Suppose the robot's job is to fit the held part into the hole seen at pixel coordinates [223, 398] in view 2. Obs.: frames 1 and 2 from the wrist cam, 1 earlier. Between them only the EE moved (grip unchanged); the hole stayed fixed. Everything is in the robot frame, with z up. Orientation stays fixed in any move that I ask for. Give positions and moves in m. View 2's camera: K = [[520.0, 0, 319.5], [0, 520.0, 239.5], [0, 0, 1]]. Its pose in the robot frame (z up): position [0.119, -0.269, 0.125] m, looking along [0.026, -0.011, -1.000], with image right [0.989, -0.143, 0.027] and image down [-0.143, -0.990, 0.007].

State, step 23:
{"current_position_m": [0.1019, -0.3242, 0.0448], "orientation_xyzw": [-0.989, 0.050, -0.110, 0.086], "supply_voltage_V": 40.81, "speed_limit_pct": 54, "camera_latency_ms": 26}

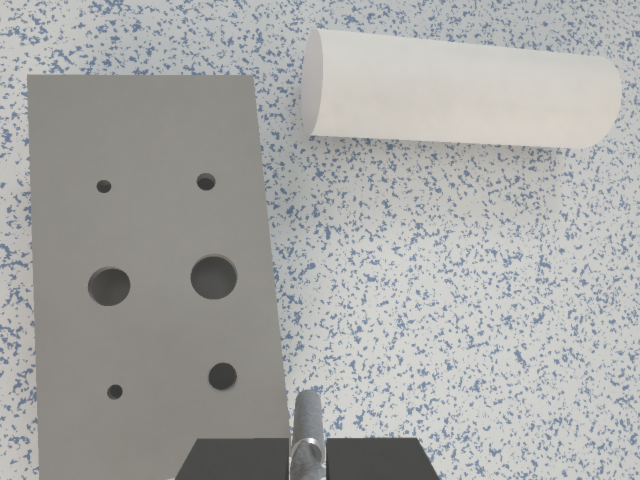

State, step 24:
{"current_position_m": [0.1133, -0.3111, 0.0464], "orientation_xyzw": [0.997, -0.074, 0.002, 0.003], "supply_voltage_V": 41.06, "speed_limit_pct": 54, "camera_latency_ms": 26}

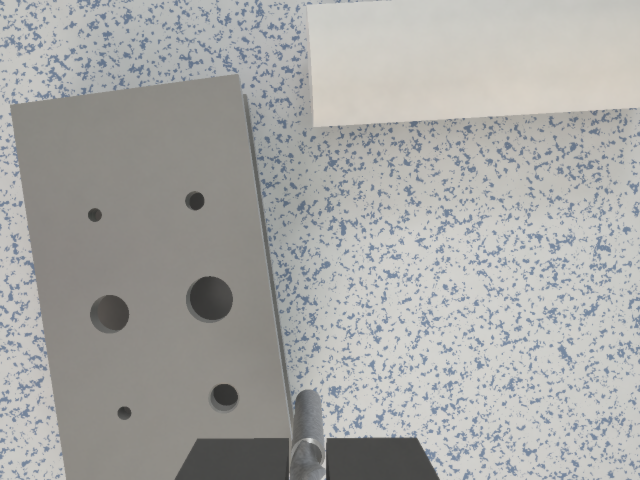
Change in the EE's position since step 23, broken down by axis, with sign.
[0.0114, 0.0131, 0.0016]
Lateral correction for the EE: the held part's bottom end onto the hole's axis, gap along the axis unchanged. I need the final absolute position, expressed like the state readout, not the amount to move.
[0.0927, -0.3076, 0.0464]
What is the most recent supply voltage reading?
41.06 V
